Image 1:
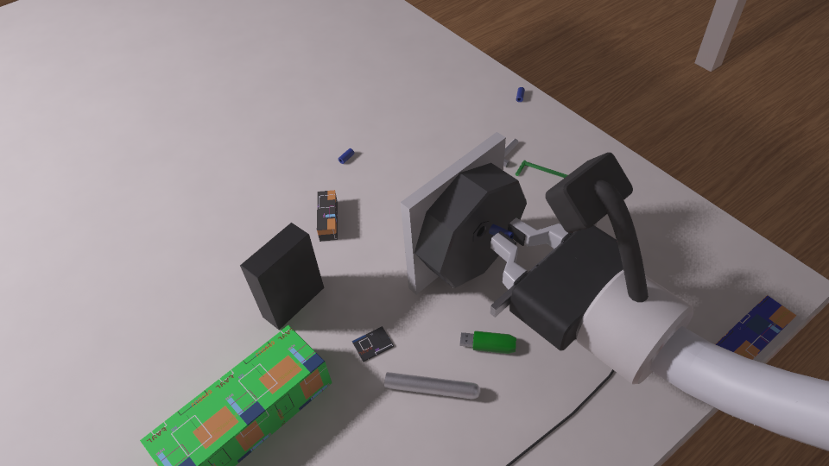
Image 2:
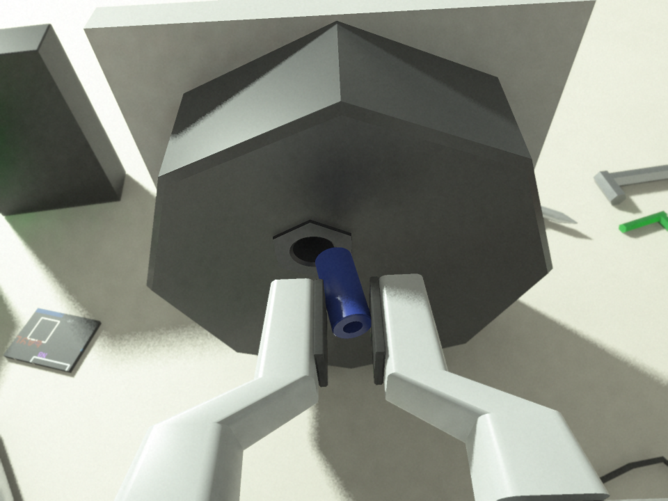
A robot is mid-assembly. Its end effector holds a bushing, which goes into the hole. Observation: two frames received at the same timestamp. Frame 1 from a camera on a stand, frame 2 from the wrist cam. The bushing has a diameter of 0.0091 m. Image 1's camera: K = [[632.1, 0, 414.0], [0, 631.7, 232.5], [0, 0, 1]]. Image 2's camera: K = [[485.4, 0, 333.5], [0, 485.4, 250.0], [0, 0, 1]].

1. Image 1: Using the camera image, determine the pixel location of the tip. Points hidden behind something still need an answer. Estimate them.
(491, 228)
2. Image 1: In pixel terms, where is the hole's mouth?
(481, 231)
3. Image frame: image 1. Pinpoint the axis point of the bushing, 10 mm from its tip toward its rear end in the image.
(501, 233)
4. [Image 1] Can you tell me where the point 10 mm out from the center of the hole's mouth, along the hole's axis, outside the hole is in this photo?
(489, 237)
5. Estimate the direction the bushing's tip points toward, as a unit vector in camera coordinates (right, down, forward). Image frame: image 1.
[-0.81, -0.39, 0.43]
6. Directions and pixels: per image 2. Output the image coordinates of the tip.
(333, 260)
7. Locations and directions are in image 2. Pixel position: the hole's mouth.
(313, 252)
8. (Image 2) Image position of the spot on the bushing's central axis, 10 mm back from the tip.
(342, 292)
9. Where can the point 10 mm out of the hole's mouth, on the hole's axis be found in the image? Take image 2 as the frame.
(313, 283)
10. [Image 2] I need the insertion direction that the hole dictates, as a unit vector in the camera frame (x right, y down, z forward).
[-0.02, -0.78, 0.63]
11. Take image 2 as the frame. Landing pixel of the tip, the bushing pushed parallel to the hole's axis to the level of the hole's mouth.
(333, 238)
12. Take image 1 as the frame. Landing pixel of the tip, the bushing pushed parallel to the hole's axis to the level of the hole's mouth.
(485, 224)
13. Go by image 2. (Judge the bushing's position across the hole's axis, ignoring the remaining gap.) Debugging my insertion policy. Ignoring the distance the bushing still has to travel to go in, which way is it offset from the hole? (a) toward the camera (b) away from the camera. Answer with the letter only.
a
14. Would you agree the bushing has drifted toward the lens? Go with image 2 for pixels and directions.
Yes
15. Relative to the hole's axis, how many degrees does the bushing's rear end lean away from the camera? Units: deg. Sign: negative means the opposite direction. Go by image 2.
-3
